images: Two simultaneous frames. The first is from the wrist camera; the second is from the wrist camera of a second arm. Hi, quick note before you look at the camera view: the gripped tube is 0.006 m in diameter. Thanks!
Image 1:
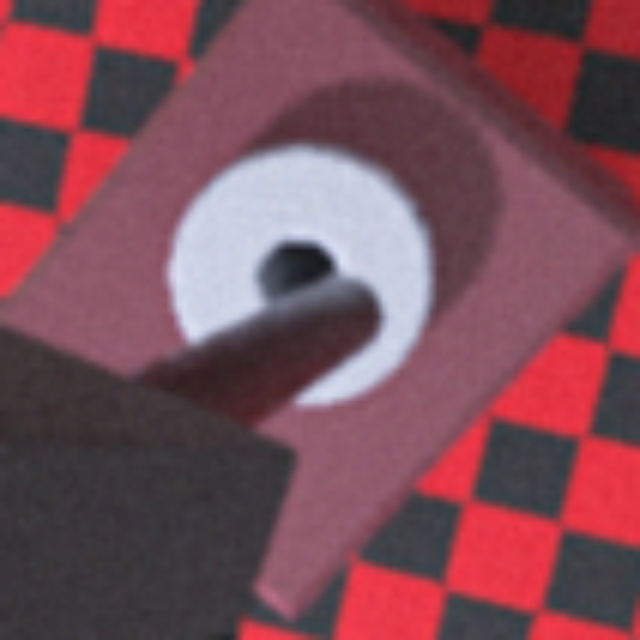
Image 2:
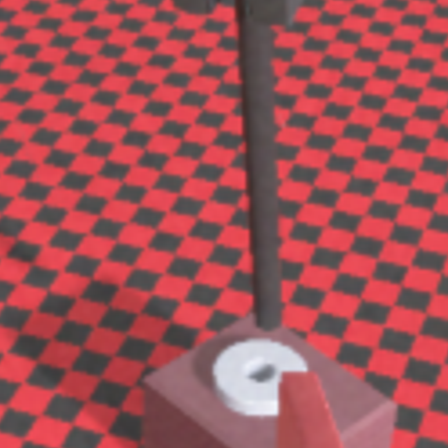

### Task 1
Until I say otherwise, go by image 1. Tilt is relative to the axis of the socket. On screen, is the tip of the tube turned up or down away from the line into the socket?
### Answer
down
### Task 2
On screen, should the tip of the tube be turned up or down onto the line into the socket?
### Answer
up
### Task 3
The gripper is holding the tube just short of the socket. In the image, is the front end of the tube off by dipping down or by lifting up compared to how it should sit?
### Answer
down
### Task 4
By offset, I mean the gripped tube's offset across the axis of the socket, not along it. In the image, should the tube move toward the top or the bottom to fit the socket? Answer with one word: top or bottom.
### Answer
top
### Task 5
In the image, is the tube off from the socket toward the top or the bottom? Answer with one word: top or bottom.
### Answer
bottom
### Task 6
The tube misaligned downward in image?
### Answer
Yes
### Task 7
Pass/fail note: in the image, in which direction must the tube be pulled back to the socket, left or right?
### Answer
Left
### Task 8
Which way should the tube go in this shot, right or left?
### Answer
It should go left.
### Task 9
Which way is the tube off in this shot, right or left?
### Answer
It's off to the right.
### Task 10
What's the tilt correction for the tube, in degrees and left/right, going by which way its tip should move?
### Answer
6.9° left
